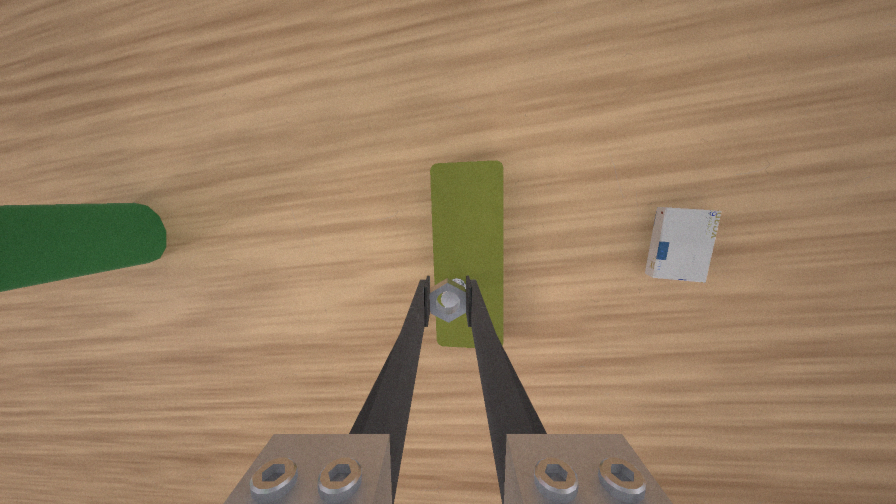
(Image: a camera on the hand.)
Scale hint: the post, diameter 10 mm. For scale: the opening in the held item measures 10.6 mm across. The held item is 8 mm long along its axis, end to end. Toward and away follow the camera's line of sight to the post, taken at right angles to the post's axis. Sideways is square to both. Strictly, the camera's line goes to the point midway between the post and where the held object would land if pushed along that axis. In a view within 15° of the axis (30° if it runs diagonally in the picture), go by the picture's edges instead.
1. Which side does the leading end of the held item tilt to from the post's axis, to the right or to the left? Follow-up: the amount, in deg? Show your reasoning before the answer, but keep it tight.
Leading end at (447, 296)
10 mm back along its center line: (447, 304)
If it were straight, that would be at (444, 303)
The difference has a component of 3.6 px to the right
At about 2.29 px/mm, that's 3.6 / 2.29 = 1.6 mm
Its rear end leans asin(1.6 / 10) = 9° that way, so its leading end points to the left
Final answer: 9° left
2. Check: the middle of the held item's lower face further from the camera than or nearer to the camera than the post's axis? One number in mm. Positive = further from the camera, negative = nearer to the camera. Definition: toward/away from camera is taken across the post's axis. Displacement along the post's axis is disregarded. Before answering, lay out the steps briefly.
Leading end at (447, 296), post at (450, 299)
Gap along the axis ≈ 7.3 mm
Pushed straight on, it lands at (450, 292)
Its miss has a component of 6.8 px nearer to the camera
Scale that way ≈ 1.92 px/mm
Offset = 6.8 / 1.92 = 3.5 mm
Final answer: -3.5
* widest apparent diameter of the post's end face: 19 px
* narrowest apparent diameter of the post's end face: 18 px
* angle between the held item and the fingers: 0°
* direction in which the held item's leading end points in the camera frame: [0.00, -0.18, 0.98]
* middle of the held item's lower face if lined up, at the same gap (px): (447, 304)
